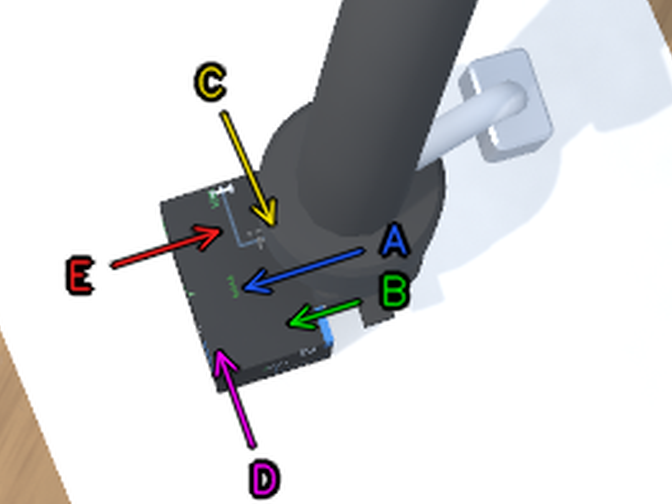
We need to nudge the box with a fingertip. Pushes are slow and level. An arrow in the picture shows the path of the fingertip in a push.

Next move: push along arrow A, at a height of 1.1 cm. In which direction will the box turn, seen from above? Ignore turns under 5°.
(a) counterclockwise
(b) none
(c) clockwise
b

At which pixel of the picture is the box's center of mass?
(246, 281)

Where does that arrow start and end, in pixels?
From (361, 250) to (246, 287)
